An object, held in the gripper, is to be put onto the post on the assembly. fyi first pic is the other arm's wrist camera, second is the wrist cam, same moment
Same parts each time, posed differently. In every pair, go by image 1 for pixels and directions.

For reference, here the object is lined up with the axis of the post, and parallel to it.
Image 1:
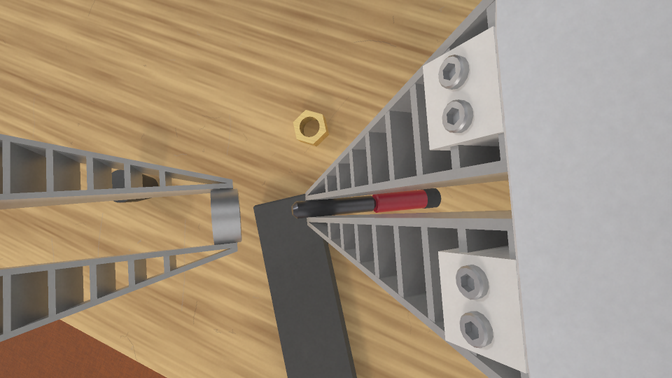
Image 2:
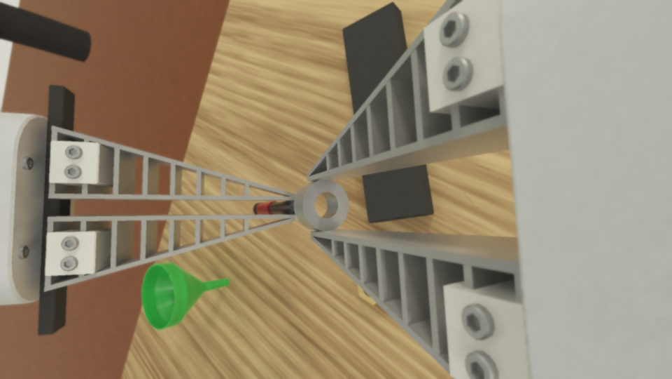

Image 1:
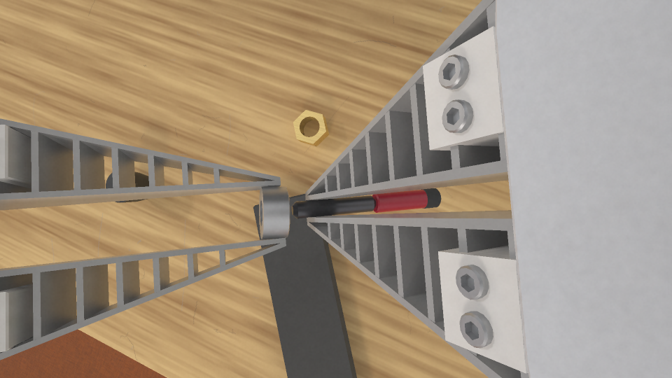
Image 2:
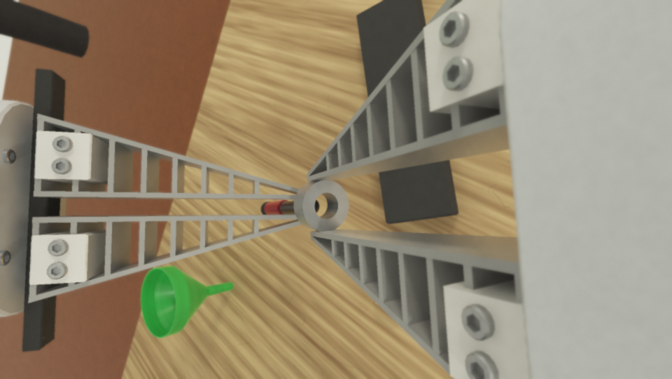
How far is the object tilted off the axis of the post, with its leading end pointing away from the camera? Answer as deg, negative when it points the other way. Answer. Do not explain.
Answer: 0

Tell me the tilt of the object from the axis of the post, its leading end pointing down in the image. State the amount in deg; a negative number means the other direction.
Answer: 4

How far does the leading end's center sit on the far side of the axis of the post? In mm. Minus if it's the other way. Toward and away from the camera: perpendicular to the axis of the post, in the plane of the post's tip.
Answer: 0
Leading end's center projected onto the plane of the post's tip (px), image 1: (292, 211)

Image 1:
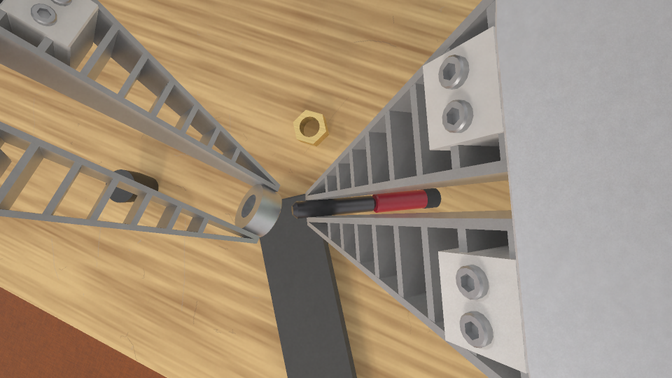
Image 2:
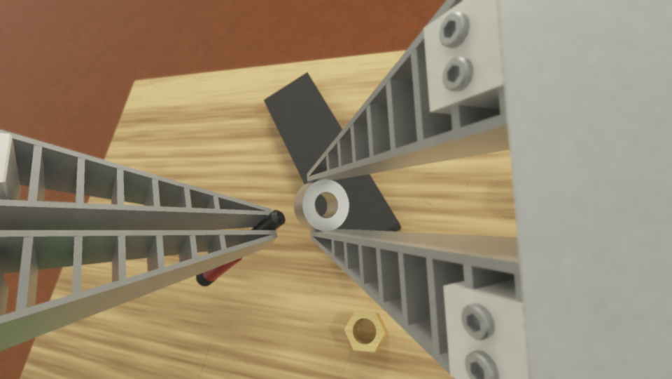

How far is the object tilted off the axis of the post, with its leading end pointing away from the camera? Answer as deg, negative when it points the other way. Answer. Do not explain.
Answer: 22

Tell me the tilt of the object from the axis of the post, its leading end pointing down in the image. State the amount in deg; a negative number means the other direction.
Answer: 28

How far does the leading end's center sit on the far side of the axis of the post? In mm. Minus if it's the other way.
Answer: 14
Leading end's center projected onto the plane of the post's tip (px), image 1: (287, 213)
